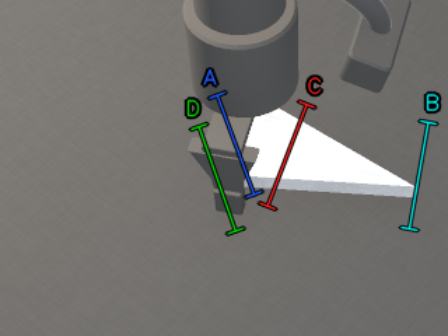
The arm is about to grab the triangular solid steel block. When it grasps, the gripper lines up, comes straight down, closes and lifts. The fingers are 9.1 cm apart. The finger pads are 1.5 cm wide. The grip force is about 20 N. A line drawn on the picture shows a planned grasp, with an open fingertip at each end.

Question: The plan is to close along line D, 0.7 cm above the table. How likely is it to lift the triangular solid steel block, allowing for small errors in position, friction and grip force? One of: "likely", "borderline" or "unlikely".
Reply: unlikely
